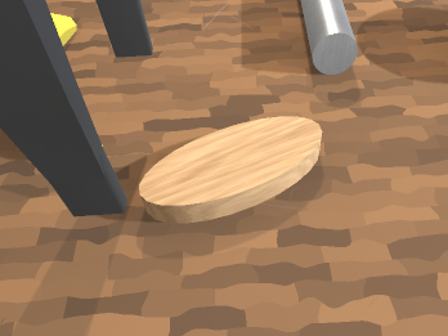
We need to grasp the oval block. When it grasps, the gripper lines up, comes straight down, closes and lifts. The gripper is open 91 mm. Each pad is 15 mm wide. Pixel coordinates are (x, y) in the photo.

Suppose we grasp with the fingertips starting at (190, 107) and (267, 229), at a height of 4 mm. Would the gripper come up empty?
No.
